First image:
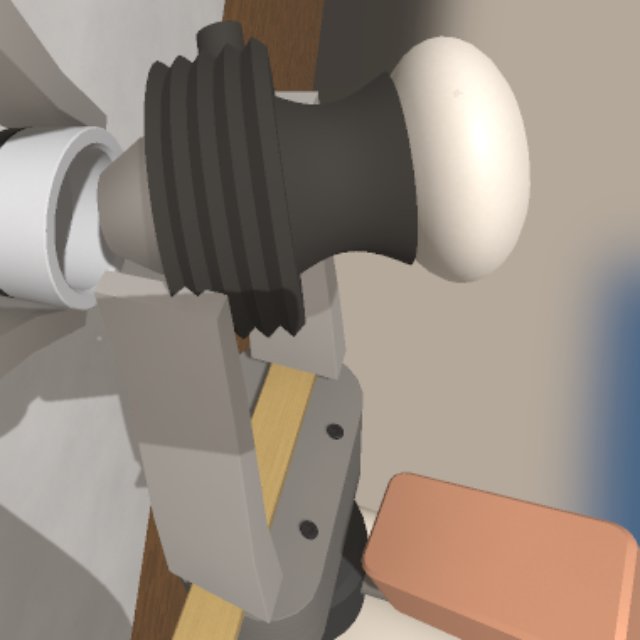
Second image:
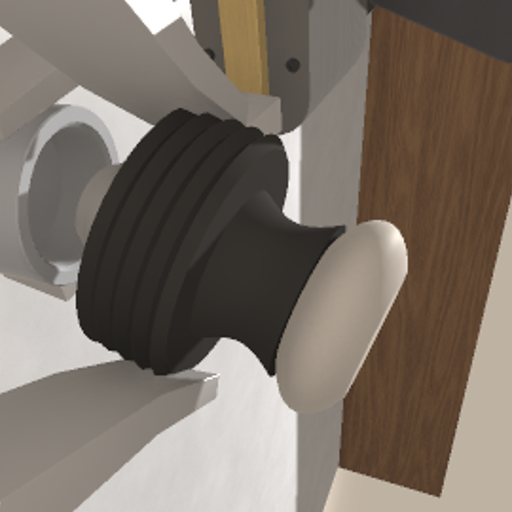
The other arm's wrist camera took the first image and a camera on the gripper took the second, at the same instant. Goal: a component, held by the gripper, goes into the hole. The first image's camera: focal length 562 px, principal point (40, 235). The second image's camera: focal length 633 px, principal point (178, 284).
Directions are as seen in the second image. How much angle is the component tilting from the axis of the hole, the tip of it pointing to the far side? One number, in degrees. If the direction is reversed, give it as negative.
-3

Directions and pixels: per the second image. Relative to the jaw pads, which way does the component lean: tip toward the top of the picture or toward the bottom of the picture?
up

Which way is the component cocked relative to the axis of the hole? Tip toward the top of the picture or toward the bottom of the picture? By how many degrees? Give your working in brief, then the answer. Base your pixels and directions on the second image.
Tip at (100, 202)
50 mm back along its center line: (291, 294)
If it were straight, that would be at (307, 234)
The difference has a component of 62.0 px toward the bottom of the picture
At about 4.83 px/mm, that's 62.0 / 4.83 = 12.8 mm
Its tail end leans asin(12.8 / 50) = 15° that way, so its tip points toward the top of the picture
Answer: 15° up

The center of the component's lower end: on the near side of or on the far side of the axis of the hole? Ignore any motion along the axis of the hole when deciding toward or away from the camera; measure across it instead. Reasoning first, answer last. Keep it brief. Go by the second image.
The second image: tip at (100, 202), hole at (75, 198)
The first image: tip at (111, 211), hole at (95, 219)
Let g be the gap along the axis, d the offset away from the second image's camera, and s the offset downward in the second image
s ≈ 0.2 mm
In the second image it looks 5.8 mm out along the axis: 0.83 g + 0.56 d = 5.8
In the first image it looks 3.5 mm out along the axis: 0.88 g - 0.35 d + 0.31 s = 3.5
Solving: g = 5.0 mm, d = 2.9 mm
Answer: far side
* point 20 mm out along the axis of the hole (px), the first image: (179, 227)
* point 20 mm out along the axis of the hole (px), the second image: (150, 209)
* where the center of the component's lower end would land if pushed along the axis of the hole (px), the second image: (82, 200)
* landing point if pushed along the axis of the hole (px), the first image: (91, 210)
